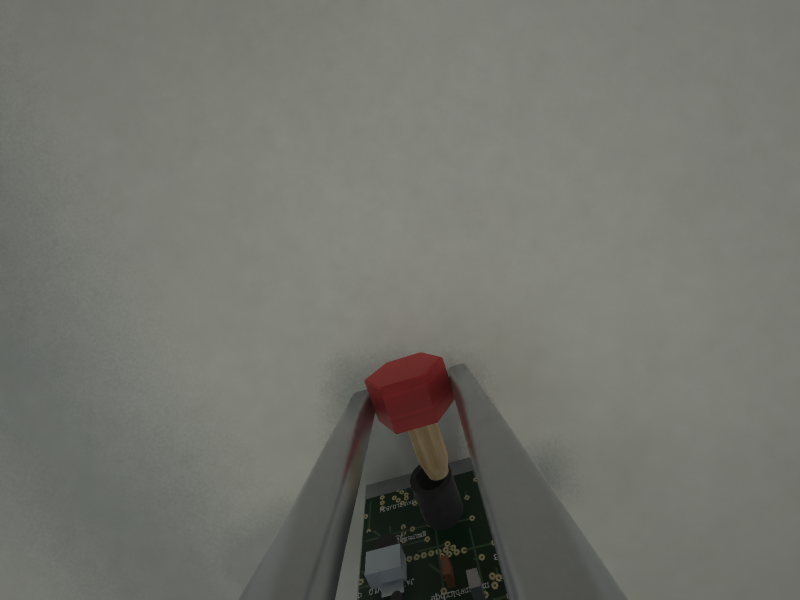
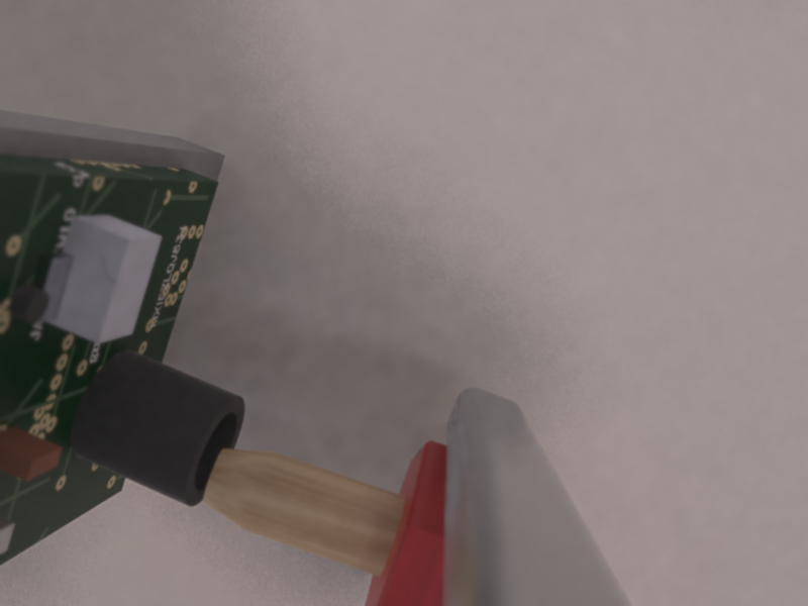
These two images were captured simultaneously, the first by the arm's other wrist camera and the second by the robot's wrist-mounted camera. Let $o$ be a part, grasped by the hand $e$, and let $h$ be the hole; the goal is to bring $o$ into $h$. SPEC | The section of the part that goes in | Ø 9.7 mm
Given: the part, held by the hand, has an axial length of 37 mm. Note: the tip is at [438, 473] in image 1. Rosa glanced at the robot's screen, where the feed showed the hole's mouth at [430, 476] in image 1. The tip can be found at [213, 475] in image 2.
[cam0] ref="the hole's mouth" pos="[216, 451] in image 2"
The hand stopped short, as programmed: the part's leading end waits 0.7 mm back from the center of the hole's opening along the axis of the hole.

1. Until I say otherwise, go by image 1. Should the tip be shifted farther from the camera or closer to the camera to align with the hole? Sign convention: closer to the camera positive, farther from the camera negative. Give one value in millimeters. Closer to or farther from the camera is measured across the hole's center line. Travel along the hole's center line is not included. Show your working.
Image 1: tip at [438, 473], hole at [430, 476]
Image 2: tip at [213, 475], hole at [216, 451]
Let g be the gap along the axis, d the offset away from image 1's camera, and s the offset to the right in image 1
s ≈ 2.8 mm
In image 1 it looks 0.0 mm out along the axis: 0.71 g + 0.7 d - 0.01 s = 0.0
In image 2 it looks 0.9 mm out along the axis: 0.96 g + 0.23 d + 0.15 s = 0.9
Solving: g = 0.6 mm, d = -0.6 mm
=> -0.6
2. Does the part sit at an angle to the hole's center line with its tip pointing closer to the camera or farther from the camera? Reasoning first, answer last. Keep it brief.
Tip at [438, 473]
30 mm back along its center line: [409, 388]
If it were straight, that would be at [411, 396]
The difference has a component of 9.4 px farther from the camera
At about 1.82 px/mm, that's 9.4 / 1.82 = 5.2 mm
Its back end leans asin(5.2 / 30) = 10° that way, so its tip points closer to the camera
=> Closer
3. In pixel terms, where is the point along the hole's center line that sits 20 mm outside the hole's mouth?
[412, 427]
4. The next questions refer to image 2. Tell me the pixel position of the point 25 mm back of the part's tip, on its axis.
[413, 543]
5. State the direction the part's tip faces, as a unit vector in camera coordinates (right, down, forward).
[-0.95, -0.33, -0.02]
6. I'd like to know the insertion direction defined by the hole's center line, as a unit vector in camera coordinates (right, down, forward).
[-0.92, -0.36, 0.15]
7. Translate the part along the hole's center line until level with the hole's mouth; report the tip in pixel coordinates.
[208, 473]
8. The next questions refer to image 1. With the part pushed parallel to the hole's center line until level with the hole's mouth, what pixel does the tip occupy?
[439, 474]
